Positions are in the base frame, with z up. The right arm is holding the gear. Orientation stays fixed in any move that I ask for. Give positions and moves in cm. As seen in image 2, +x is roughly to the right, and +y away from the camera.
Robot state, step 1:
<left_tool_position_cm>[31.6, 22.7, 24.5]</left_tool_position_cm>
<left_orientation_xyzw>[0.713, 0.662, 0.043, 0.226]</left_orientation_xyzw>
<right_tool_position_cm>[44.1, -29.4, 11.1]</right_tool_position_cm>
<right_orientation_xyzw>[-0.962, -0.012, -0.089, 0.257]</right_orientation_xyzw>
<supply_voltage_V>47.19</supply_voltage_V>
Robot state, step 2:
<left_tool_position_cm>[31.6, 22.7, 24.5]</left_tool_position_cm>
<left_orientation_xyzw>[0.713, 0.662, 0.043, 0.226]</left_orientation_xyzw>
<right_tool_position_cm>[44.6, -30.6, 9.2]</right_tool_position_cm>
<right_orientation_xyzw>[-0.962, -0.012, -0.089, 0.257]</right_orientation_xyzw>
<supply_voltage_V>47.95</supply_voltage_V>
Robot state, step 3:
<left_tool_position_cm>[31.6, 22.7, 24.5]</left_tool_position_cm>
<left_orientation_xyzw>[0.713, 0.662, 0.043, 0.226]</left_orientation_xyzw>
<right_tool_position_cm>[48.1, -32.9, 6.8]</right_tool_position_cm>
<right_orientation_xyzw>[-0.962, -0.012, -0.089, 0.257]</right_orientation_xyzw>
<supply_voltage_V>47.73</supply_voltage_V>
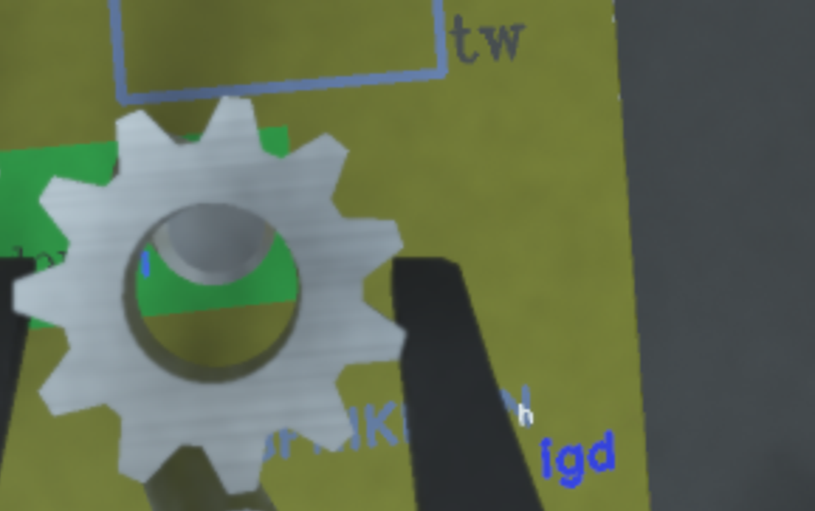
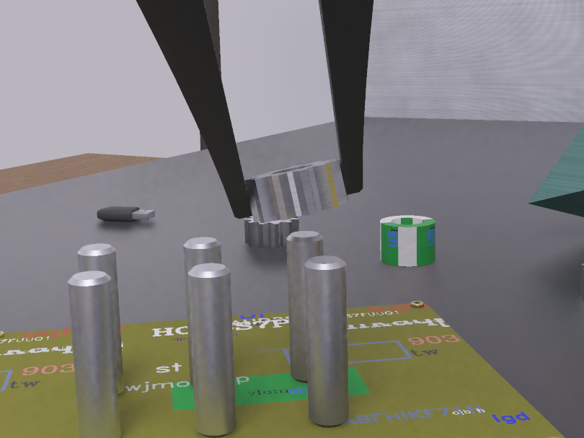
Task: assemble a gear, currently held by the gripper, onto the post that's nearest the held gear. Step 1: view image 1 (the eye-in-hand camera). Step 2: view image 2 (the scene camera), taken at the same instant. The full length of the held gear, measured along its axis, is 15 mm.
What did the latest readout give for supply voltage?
47.73 V
